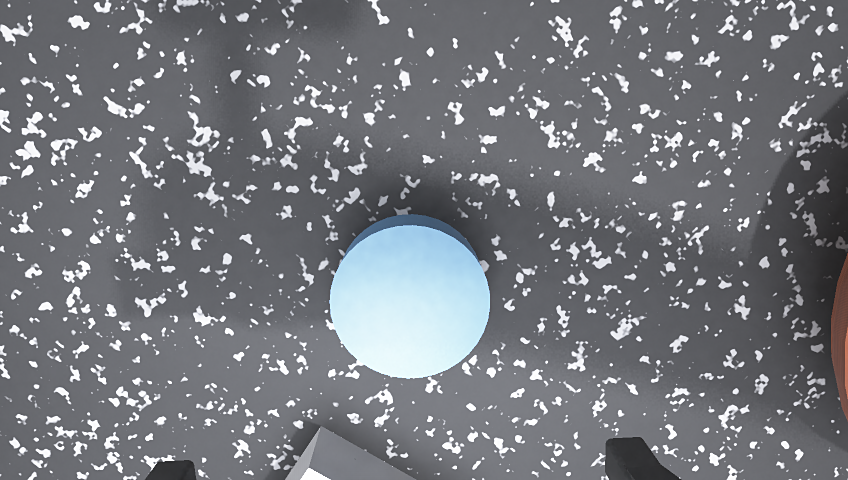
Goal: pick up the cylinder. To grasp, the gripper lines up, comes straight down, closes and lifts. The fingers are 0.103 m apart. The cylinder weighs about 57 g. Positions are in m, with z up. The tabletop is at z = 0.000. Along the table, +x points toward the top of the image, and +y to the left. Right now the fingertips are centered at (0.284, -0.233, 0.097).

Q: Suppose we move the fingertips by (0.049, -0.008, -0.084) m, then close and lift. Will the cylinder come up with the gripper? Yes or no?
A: No

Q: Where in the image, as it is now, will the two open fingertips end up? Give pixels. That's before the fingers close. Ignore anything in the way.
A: (287, 224) and (562, 211)

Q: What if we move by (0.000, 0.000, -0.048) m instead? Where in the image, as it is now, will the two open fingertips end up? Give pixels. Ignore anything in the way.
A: (249, 388) and (558, 372)

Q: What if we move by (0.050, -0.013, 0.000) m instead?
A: (233, 284) and (672, 263)
